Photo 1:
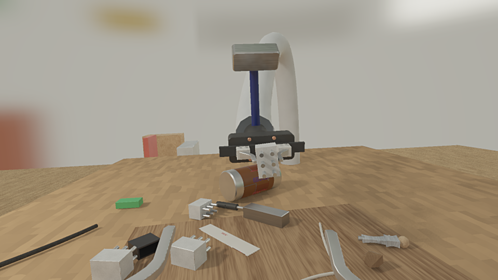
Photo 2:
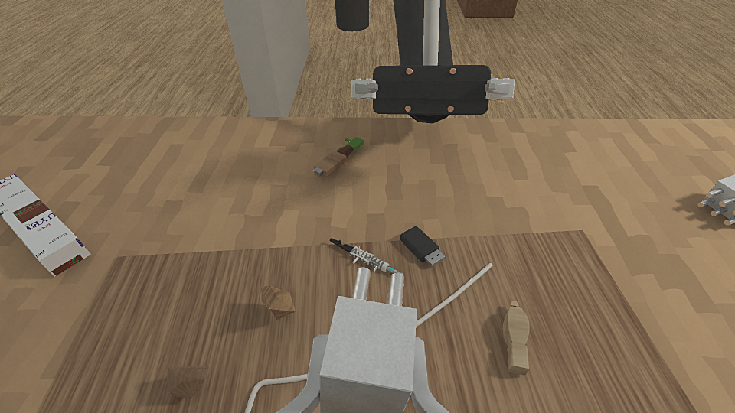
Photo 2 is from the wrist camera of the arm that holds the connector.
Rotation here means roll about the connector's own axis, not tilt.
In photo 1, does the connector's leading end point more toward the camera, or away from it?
toward

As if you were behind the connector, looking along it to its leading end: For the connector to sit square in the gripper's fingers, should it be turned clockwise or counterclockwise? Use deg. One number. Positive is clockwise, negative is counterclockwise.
-5

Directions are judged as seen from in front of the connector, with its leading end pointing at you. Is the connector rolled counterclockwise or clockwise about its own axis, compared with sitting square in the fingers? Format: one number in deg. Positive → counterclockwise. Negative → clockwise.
5
